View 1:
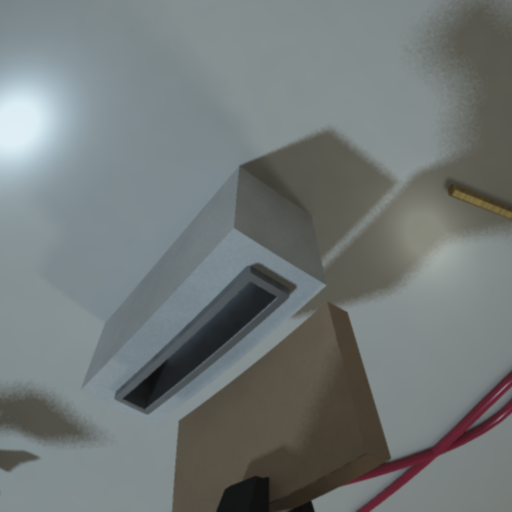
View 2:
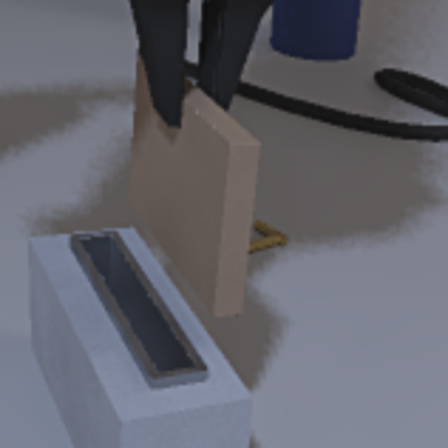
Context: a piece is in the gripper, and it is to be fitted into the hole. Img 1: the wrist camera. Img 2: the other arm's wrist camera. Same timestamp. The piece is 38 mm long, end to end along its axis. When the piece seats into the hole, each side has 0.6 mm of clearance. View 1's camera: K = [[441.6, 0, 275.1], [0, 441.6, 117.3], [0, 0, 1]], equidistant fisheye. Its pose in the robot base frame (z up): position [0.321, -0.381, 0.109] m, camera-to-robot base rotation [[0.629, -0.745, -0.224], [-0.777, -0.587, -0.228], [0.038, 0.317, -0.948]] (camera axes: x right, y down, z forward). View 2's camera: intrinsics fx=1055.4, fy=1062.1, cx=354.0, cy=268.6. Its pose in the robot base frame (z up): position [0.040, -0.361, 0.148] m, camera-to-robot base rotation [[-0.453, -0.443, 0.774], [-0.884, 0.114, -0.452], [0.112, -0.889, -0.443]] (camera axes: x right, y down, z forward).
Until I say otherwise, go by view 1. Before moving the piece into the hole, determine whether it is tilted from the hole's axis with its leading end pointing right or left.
Left

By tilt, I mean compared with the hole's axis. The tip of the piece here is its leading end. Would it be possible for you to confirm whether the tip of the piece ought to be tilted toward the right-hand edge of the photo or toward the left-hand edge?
It ought to be tilted toward the right-hand edge.

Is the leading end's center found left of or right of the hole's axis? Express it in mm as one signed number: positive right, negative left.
16.4

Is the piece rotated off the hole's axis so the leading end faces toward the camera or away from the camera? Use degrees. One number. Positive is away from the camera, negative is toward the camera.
-0.6
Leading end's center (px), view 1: (252, 376)
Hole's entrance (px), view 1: (188, 358)
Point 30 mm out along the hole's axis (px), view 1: (174, 458)
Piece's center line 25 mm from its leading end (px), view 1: (257, 462)
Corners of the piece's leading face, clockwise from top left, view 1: (178, 420), (326, 300), (347, 311), (197, 427)
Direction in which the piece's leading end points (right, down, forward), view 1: [-0.08, -0.33, 0.94]
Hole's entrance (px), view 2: (131, 295)
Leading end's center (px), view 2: (180, 254)
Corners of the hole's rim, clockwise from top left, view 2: (79, 237), (110, 234), (195, 366), (159, 372)
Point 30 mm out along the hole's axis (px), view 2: (134, 168)
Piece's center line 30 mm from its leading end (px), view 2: (189, 129)
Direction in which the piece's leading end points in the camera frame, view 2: [-0.14, 0.90, 0.41]
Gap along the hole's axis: 4.2 mm
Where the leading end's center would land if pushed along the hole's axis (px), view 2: (179, 270)
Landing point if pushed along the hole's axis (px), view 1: (252, 363)

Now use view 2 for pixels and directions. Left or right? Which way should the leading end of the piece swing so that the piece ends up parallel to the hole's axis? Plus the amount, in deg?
Right, 1.9°

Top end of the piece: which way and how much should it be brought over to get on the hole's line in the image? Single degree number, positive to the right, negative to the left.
-1.9°
